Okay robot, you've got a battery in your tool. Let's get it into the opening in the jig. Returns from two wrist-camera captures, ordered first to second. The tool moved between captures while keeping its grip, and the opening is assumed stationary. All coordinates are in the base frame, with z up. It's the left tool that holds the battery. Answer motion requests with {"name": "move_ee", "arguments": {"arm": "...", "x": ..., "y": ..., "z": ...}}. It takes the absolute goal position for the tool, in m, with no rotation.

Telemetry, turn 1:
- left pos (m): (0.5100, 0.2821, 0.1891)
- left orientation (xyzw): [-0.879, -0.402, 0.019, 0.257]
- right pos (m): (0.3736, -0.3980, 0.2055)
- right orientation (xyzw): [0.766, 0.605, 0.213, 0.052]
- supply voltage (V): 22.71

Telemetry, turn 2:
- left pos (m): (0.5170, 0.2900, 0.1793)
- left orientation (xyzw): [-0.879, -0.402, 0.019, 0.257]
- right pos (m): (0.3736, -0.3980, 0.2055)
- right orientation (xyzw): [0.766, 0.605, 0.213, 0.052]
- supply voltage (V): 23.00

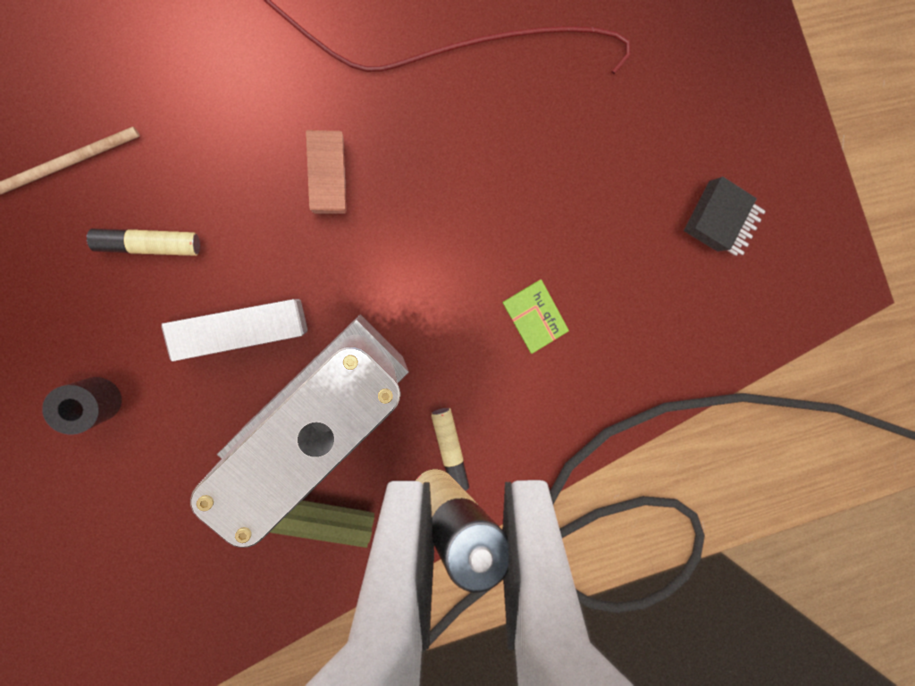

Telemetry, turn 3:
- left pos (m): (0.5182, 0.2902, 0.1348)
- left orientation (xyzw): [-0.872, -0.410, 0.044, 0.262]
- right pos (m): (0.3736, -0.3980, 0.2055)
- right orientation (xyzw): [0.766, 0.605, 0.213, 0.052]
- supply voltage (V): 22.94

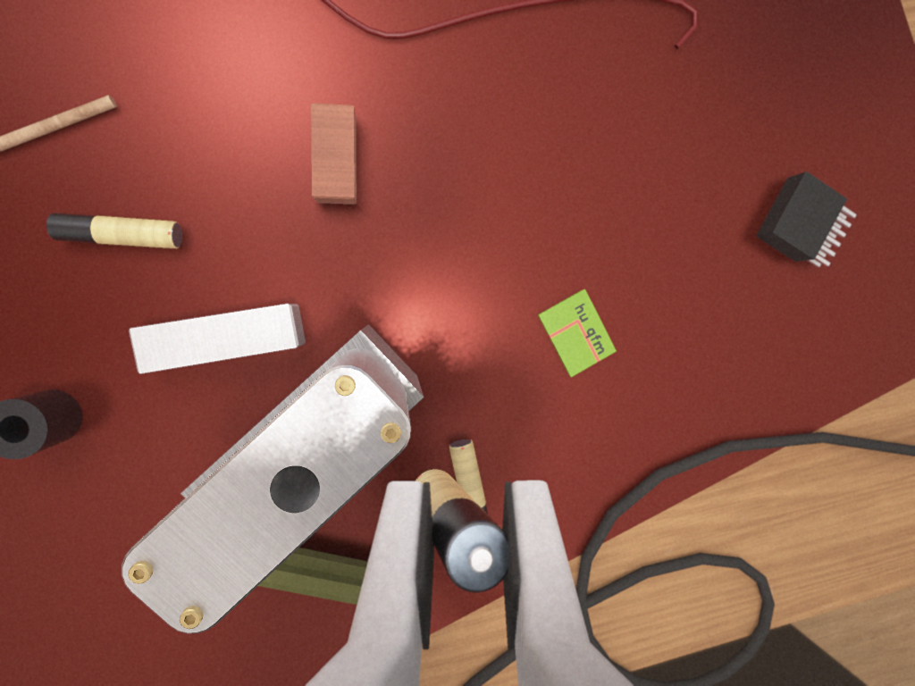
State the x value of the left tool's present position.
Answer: 0.5182 m
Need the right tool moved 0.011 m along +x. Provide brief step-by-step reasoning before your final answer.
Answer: Now at (0.3736, -0.3980, 0.2055)
Move by (0.0110, 0.0000, 0.0000)
x: 0.3736 + 0.0110 = 0.3846
y: -0.3980 + 0.0000 = -0.3980
z: 0.2055 + 0.0000 = 0.2055
Answer: {"name": "move_ee", "arguments": {"arm": "right", "x": 0.3846, "y": -0.3980, "z": 0.2055}}
